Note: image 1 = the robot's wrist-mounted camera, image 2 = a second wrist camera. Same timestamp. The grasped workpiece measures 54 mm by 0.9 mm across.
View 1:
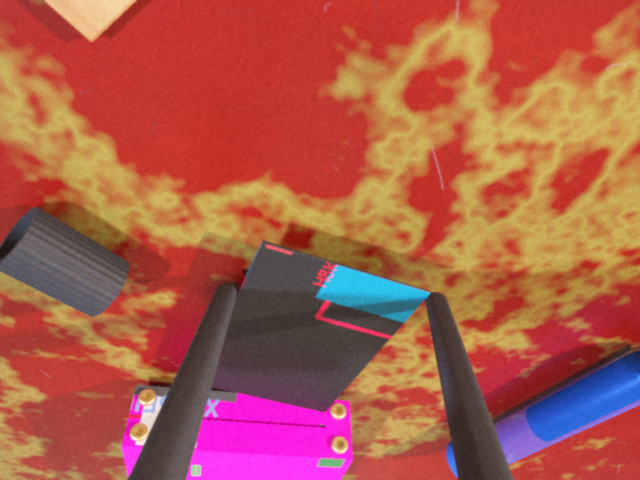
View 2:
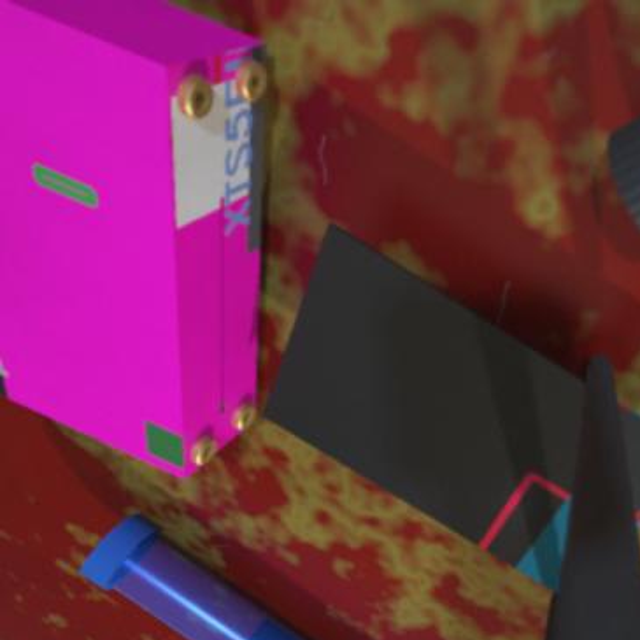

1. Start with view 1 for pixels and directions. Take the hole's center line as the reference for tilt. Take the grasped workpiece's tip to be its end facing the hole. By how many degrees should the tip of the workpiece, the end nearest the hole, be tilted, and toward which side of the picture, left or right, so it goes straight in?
11° to the right

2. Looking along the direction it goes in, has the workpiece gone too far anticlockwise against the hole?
No

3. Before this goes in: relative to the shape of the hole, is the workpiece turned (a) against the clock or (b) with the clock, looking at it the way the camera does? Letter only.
b

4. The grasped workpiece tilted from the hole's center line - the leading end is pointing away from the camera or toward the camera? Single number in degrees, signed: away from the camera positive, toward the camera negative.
-3

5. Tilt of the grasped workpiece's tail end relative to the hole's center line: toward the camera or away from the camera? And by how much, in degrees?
away, 3 degrees

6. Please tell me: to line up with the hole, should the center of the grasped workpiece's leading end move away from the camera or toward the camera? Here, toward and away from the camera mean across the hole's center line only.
toward

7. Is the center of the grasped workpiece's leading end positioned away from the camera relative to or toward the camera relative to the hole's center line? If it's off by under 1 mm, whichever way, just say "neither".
away
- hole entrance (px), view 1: (261, 421)
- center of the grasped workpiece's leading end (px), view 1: (262, 397)
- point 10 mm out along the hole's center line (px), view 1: (264, 411)
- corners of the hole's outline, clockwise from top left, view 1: (198, 416), (323, 424), (323, 427), (197, 419)
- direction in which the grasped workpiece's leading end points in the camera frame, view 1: [-0.37, 0.65, 0.67]
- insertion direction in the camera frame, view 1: [-0.19, 0.67, 0.72]
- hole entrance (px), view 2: (222, 315)
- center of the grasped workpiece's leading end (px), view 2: (292, 327)
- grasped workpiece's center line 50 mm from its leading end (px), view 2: (493, 450)
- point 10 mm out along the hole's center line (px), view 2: (264, 334)
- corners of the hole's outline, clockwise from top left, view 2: (220, 203), (224, 200), (224, 407), (221, 410)
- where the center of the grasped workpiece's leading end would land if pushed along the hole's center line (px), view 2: (234, 302)
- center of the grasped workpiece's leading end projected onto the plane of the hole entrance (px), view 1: (258, 413)

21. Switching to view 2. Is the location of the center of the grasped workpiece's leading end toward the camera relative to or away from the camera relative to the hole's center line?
away
